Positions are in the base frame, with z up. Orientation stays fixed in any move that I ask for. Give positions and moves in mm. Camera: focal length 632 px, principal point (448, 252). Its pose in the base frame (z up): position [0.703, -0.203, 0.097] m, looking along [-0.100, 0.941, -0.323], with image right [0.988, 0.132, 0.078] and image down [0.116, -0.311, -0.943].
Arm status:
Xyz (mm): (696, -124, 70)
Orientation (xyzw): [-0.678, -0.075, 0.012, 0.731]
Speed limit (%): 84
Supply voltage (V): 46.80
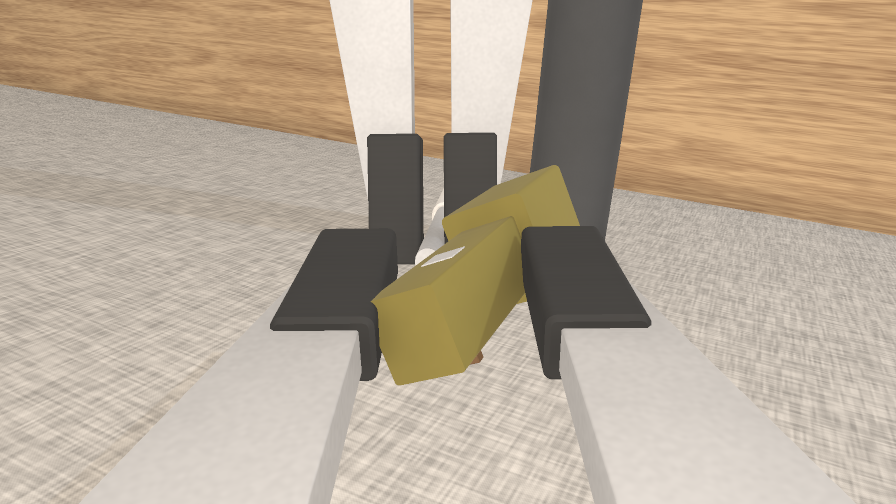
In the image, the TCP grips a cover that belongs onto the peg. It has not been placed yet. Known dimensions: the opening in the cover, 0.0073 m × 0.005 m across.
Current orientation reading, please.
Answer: [-0.678, -0.075, 0.012, 0.731]
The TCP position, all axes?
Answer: (696, -124, 70)
